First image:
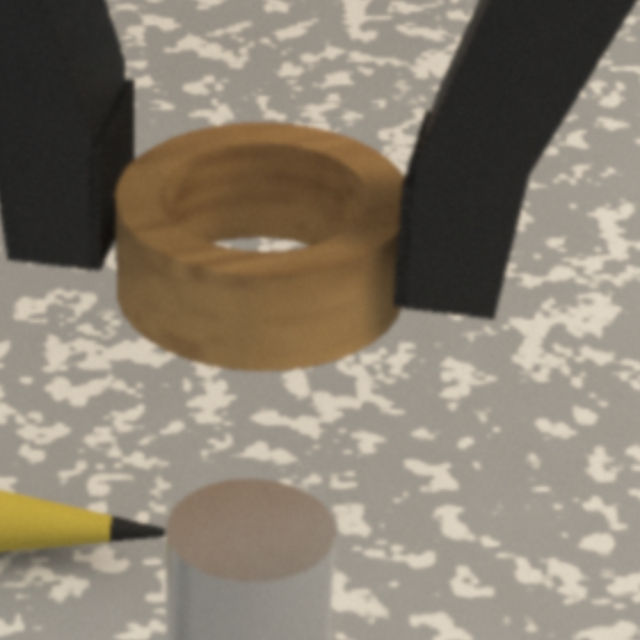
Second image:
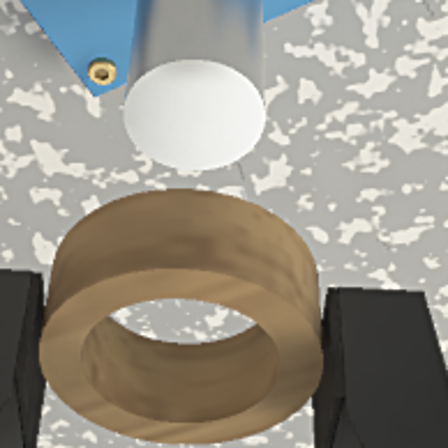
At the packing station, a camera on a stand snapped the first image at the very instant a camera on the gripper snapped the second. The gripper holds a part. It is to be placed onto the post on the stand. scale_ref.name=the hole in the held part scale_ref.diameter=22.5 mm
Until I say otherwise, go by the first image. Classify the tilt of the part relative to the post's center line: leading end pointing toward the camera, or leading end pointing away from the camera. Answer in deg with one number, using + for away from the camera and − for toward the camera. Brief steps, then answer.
If it were straight, the part would be seen about 57° from end-on
It's seen about 57° from end-on
Its rear end leans 57 - 57 = 0°
=> 0
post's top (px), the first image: (251, 529)
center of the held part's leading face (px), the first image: (259, 291)
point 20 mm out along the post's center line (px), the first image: (255, 389)
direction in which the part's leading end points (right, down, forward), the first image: [0.04, 0.78, 0.63]
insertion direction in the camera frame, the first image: [0.04, 0.78, 0.63]
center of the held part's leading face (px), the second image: (184, 284)
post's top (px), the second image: (193, 117)
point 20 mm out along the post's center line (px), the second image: (188, 216)
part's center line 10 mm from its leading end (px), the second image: (180, 348)
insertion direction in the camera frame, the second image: [0.06, -0.73, 0.68]
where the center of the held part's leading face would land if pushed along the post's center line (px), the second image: (193, 112)
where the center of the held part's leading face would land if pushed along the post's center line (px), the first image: (251, 524)
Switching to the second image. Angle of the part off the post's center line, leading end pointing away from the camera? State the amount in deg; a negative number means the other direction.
0
